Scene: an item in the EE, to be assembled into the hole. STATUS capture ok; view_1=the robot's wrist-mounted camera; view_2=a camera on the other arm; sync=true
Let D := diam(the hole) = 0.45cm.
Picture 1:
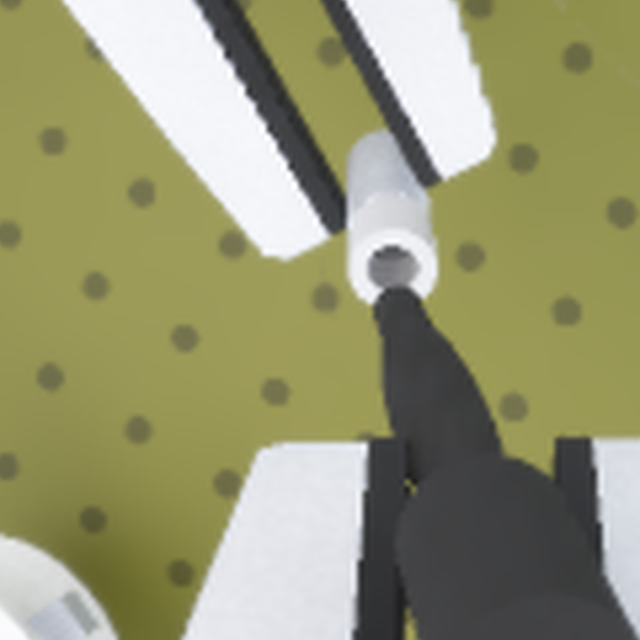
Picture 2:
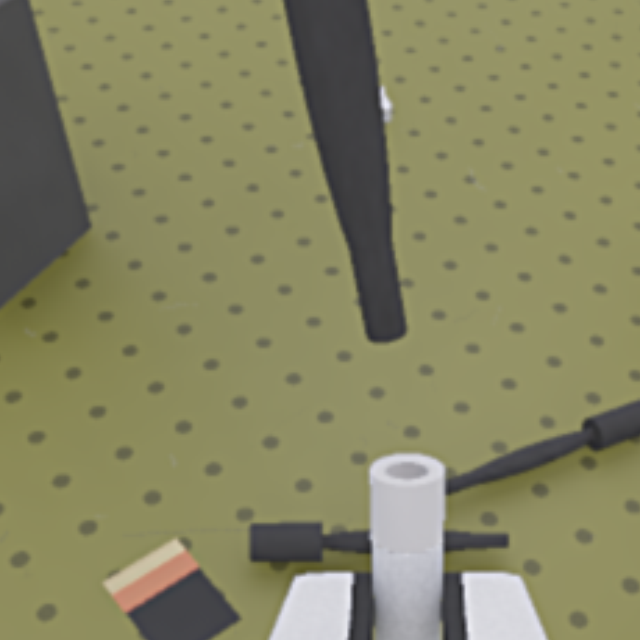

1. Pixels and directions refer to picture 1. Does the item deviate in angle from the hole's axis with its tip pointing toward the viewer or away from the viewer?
Away
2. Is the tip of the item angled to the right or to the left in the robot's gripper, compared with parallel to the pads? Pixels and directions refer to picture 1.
Left
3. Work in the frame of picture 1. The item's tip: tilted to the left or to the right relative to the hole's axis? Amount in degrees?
Left, 5 deg
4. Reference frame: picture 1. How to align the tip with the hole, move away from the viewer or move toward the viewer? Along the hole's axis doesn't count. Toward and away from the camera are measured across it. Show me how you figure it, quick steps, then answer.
Picture 1: tip at [397, 309], hole at [392, 270]
Picture 2: tip at [387, 334], hole at [407, 469]
Let g be the gap along the axis, d the offset away from picture 1's camera, and s the offset to the right in picture 1
s ≈ 0.2 mm
In picture 1 it looks 3.1 mm out along the axis: 0.43 g + 0.9 d = 3.1
In picture 2 it looks 12.5 mm out along the axis: 0.91 g + 0.39 d + 0.18 s = 12.5
Solving: g = 15.4 mm, d = -3.9 mm
So: Away
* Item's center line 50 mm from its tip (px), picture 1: [501, 583]
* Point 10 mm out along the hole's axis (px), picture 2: [406, 378]
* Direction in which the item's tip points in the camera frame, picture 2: [0.17, 0.81, 0.57]
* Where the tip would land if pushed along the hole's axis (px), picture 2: [389, 484]
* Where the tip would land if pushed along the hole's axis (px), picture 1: [391, 227]
